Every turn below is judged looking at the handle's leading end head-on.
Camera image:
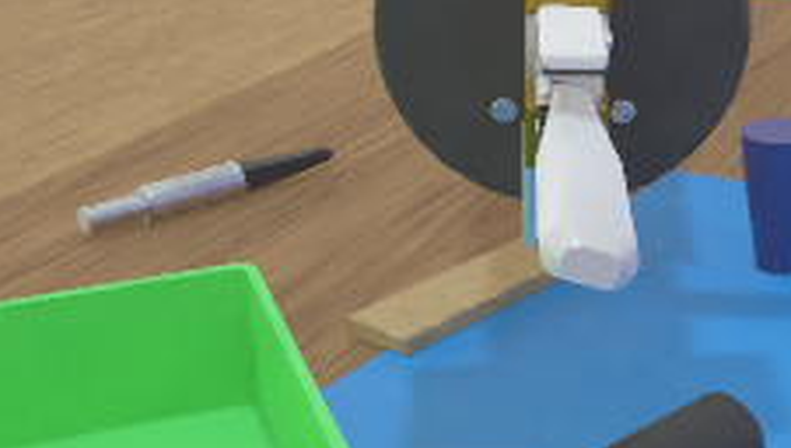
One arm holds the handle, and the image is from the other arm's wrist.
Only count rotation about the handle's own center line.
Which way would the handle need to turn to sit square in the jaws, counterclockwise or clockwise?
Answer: Counterclockwise
